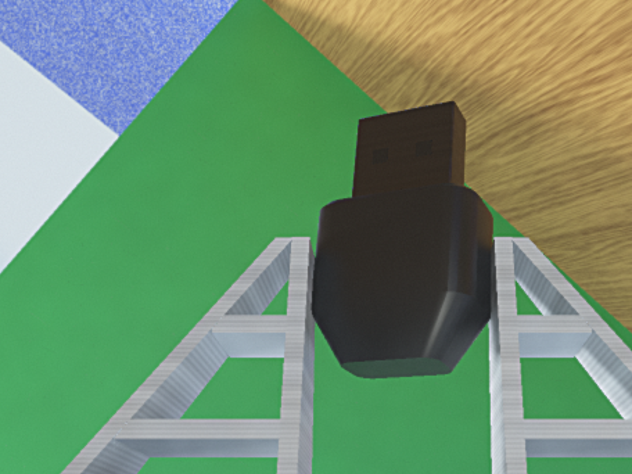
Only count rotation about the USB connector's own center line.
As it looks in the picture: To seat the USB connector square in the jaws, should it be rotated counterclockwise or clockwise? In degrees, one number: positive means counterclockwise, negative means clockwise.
-23
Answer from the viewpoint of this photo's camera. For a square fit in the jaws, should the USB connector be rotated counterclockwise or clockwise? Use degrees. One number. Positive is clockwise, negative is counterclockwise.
23
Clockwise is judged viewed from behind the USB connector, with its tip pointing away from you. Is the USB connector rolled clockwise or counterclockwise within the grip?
Counterclockwise
